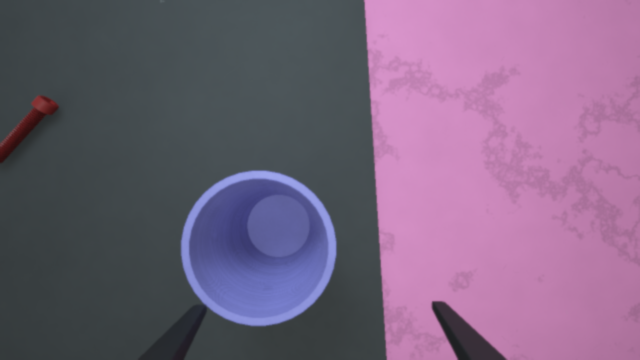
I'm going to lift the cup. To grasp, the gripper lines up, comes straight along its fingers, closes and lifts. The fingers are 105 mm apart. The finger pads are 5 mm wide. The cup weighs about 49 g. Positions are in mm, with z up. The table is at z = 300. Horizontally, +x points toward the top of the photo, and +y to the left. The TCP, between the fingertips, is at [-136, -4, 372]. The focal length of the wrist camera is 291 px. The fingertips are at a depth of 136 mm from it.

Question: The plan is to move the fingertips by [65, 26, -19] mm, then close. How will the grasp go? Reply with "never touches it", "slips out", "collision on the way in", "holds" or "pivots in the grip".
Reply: slips out
